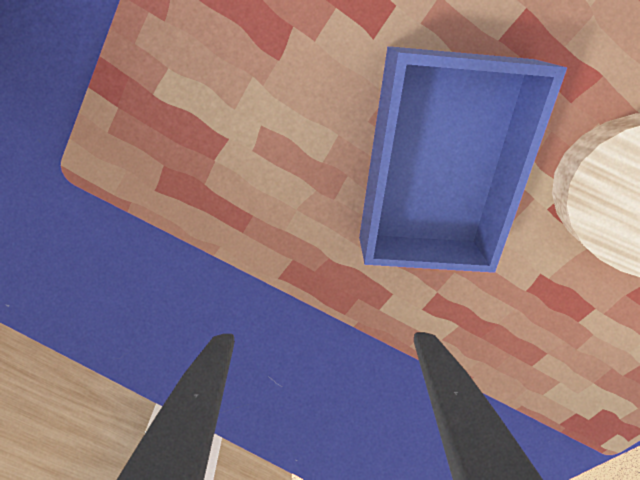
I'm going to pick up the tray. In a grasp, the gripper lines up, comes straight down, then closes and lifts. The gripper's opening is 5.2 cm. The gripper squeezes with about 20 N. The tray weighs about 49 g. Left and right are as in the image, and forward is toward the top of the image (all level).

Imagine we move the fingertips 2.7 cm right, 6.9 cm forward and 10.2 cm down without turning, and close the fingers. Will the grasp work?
No

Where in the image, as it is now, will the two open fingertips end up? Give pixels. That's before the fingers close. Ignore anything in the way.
(322, 45) and (445, 45)

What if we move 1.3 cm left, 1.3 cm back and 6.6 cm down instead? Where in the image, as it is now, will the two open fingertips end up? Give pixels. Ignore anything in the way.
(232, 255) and (349, 254)

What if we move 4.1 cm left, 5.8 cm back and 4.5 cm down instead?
(172, 364) and (287, 363)
